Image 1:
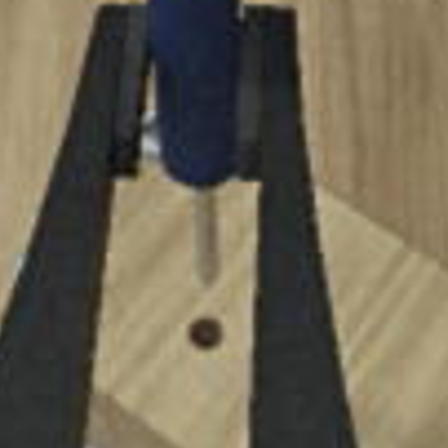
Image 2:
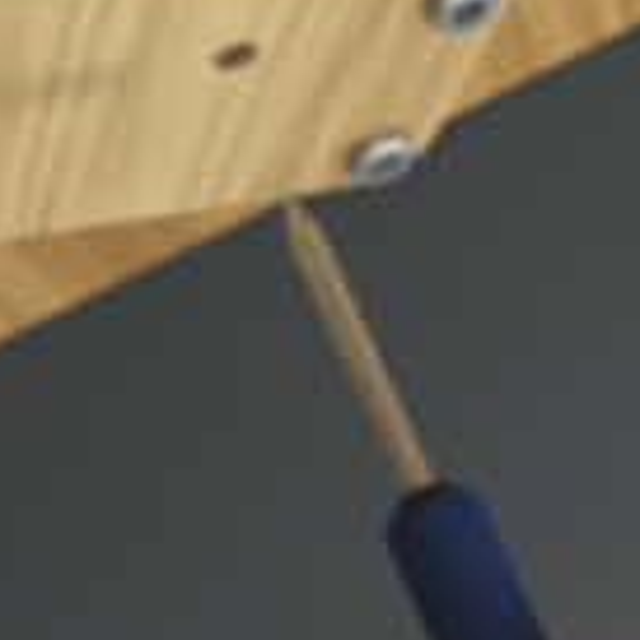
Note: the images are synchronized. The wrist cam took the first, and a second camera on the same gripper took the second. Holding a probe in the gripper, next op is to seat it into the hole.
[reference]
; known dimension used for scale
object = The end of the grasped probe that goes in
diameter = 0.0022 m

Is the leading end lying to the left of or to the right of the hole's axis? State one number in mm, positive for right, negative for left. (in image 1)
+0.5
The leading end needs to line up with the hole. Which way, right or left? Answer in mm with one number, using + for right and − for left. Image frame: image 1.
-0.5
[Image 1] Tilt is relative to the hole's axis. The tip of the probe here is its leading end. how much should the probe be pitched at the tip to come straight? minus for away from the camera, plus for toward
-3°
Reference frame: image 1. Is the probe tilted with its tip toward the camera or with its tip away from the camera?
It's tilted 3° with its tip toward the camera.
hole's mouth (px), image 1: (206, 332)
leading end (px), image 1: (209, 287)
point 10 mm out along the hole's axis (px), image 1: (203, 290)
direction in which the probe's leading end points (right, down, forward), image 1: [-0.02, 0.64, 0.77]
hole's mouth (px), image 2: (234, 60)
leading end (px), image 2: (286, 195)
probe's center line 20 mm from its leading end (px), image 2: (401, 447)
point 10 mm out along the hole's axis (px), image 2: (288, 179)
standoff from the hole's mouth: 11.2 mm
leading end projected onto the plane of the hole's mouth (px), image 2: (227, 63)
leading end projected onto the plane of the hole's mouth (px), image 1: (212, 334)
